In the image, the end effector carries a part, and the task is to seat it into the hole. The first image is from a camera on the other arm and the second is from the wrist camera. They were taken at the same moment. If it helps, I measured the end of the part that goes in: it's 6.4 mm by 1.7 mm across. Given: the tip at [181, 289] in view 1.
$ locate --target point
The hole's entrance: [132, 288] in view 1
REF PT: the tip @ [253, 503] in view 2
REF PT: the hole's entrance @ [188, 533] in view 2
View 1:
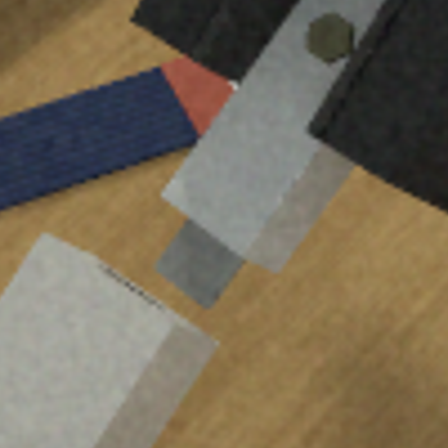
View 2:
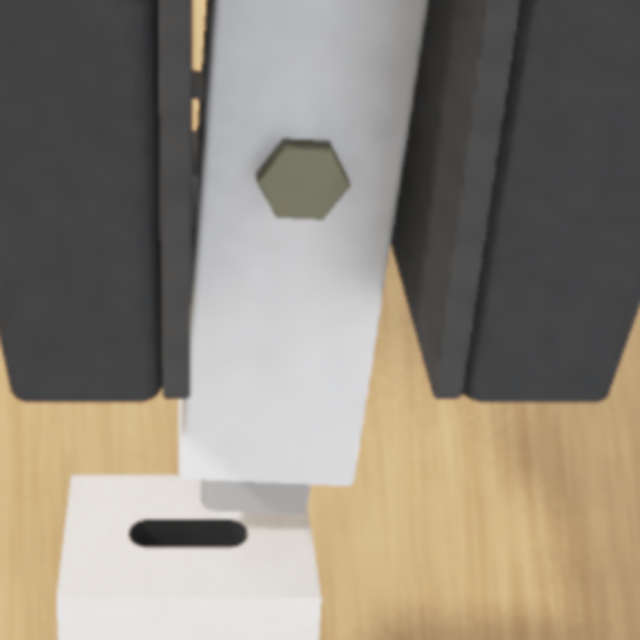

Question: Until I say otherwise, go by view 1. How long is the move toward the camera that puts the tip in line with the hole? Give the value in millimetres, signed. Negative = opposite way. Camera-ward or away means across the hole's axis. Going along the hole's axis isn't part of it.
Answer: -2
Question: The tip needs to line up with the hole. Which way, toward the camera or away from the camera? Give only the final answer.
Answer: away
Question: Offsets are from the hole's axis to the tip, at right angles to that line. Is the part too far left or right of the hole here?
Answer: right
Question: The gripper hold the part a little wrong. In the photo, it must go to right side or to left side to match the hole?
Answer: Left side
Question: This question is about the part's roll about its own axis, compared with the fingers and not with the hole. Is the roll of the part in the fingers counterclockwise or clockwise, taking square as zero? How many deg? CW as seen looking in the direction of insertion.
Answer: 0 degrees
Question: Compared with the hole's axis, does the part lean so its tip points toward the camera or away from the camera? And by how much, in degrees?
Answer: away, 3 degrees
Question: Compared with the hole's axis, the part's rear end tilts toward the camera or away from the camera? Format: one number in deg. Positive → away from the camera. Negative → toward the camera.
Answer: -3
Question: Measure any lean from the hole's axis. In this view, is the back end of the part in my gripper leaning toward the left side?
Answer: No
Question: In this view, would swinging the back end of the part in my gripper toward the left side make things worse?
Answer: No
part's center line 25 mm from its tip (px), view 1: [356, 43]
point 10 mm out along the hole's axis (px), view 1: [198, 188]
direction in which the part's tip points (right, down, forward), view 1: [-0.58, 0.81, 0.03]
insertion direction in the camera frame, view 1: [-0.55, 0.84, -0.01]
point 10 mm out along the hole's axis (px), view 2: [188, 394]
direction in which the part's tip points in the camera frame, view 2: [-0.06, 0.90, 0.42]
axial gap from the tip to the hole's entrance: 2 mm
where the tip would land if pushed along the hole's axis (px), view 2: [252, 533]
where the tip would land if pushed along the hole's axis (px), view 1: [166, 311]
